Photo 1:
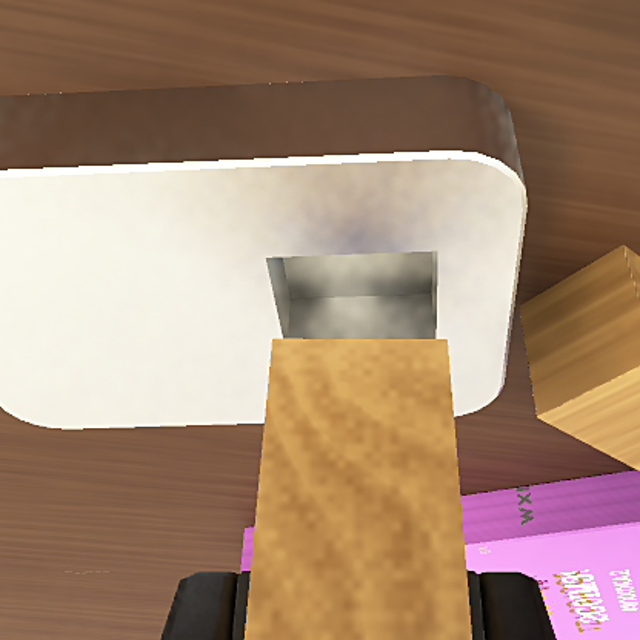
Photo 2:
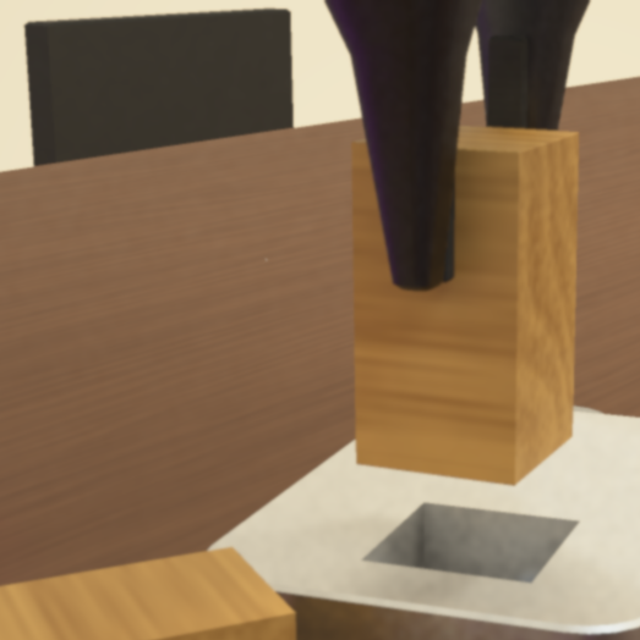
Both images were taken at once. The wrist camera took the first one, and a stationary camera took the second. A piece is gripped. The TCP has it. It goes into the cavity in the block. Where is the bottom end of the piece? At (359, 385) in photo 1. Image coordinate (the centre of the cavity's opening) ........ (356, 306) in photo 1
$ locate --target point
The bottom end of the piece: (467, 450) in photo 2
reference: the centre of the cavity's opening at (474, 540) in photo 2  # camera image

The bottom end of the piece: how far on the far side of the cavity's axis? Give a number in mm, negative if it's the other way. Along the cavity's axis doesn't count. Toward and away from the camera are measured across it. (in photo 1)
+0.8
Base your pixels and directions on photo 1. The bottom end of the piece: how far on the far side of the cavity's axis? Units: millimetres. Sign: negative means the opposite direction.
+0.8
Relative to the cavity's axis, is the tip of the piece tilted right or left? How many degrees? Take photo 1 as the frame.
0°
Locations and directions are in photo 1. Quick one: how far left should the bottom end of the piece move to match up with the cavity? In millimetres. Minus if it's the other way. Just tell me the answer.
+0.5
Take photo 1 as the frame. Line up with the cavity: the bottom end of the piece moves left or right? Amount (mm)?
left, 0.5 mm
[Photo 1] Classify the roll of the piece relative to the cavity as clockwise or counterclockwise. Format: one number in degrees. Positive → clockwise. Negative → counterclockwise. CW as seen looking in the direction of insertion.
+3
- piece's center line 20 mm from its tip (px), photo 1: (359, 529)
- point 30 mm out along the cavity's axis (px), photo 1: (356, 503)
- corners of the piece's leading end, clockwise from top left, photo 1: (272, 338), (447, 338), (435, 426), (283, 426)
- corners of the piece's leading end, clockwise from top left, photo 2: (355, 464), (425, 419), (572, 437), (515, 486)
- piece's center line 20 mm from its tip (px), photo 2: (468, 305)
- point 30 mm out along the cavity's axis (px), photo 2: (474, 326)
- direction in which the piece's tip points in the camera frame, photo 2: [-0.01, 0.97, 0.25]
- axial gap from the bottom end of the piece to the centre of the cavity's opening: 12.9 mm
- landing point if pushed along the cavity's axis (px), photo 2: (467, 540)
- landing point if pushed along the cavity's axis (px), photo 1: (359, 310)
